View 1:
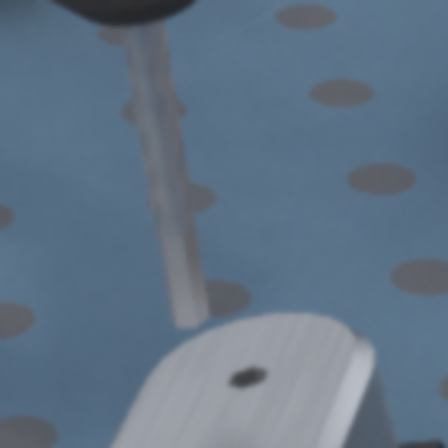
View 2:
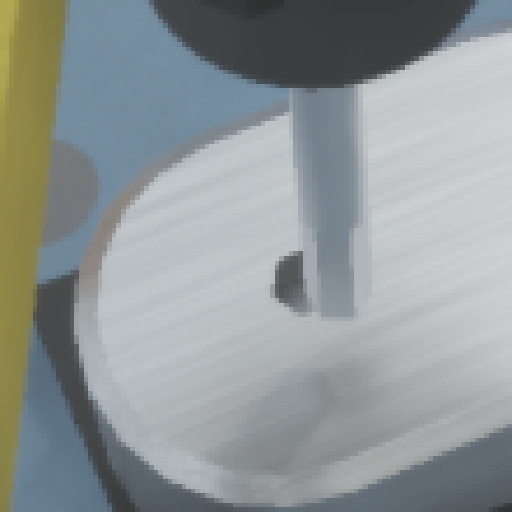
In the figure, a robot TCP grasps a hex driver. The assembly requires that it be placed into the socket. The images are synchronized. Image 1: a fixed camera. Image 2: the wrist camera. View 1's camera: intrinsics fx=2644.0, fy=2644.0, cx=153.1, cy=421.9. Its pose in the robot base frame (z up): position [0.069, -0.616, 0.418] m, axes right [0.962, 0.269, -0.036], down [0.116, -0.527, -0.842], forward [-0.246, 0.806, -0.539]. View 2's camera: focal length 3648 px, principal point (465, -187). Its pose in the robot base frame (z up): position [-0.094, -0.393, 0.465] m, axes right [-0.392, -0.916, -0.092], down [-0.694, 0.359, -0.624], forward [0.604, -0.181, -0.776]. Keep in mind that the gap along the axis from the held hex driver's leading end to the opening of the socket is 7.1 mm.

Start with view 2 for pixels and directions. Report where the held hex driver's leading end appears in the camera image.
(339, 293)
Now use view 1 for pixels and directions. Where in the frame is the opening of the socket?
(248, 377)
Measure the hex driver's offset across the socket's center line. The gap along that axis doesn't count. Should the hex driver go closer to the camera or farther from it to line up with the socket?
Closer
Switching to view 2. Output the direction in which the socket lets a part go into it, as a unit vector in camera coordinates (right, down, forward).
[0.00, 0.45, 0.89]
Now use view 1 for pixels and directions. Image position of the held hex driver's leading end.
(189, 319)
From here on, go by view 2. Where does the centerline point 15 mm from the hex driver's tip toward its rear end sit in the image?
(330, 156)
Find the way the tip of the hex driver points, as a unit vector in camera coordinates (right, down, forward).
[0.00, 0.58, 0.82]
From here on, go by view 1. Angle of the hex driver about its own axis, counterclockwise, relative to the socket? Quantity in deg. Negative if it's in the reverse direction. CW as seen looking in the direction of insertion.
-24
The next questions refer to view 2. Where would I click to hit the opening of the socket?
(306, 281)
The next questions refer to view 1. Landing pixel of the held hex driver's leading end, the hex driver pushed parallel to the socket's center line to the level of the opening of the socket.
(208, 384)
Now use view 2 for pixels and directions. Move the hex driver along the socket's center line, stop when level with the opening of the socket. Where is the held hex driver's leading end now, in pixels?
(343, 335)
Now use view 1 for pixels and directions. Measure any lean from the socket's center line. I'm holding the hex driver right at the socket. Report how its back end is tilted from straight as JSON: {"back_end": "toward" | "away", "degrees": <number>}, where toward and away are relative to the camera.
{"back_end": "toward", "degrees": 6}
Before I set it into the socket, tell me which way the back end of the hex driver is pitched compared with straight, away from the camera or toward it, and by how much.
Toward the camera by 6°
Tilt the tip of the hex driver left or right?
Right
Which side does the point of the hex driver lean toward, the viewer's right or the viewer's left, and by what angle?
The viewer's left, 6°
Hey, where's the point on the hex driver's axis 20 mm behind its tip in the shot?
(159, 128)
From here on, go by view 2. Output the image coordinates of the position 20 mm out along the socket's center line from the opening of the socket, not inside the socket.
(291, 151)
